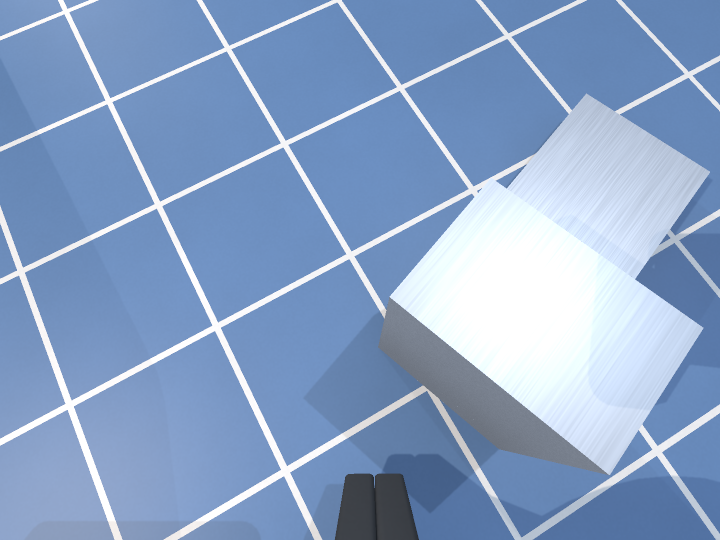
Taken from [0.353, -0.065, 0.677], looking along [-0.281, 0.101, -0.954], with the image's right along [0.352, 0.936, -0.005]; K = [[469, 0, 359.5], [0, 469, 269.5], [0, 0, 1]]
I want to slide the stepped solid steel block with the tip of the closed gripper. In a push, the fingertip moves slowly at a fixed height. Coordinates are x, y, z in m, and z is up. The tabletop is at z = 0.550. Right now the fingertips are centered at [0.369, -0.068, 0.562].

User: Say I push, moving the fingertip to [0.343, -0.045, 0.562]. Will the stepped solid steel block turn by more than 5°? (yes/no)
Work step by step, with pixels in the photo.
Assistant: The push goes from [374, 492] to [423, 346].
In the photo, it goes mostly up.
The center of mass is at [526, 293]. Projected to the push's height, it's at [516, 301].
The push's line passes left of the center of mass.
Pushing up, left of the center of mass, turns it clockwise.
Answer: yes
